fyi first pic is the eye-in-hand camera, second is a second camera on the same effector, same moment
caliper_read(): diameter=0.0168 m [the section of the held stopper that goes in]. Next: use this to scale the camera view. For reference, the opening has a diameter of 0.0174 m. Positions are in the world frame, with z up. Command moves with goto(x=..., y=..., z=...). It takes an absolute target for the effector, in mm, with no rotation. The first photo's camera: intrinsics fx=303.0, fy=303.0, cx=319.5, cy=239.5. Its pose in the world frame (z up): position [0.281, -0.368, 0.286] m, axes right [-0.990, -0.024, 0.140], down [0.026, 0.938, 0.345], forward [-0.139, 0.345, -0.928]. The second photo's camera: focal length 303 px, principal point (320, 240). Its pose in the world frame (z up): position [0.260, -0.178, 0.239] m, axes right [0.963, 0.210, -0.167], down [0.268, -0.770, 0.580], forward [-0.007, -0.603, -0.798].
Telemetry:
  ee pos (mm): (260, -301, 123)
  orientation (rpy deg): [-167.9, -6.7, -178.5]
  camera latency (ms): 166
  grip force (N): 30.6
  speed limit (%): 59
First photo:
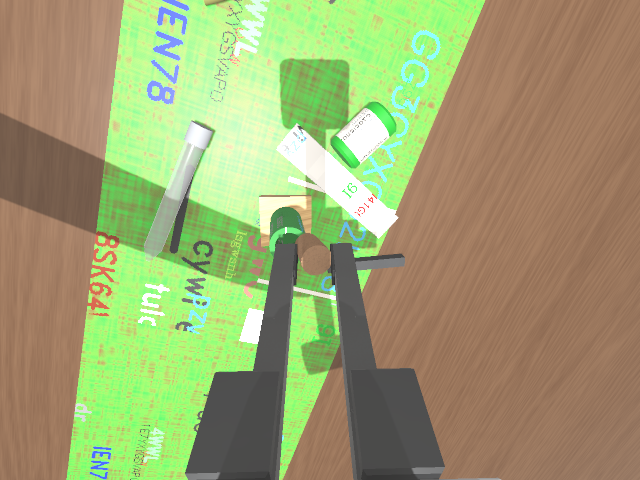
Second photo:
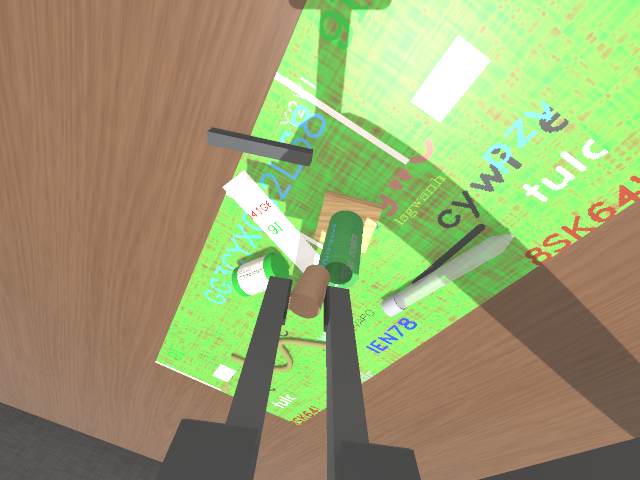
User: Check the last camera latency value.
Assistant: 166 ms
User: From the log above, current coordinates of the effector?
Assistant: (260, -301, 123)
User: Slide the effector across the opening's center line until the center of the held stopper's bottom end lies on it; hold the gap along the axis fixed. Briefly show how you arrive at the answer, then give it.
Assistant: Now at (260, -301, 123)
Move by (11, 2, 0)
x: 260 + 11 = 271
y: -301 + 2 = -299
z: 123 + 0 = 123
Answer: goto(x=271, y=-299, z=123)
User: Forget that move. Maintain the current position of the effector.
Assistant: goto(x=260, y=-301, z=123)
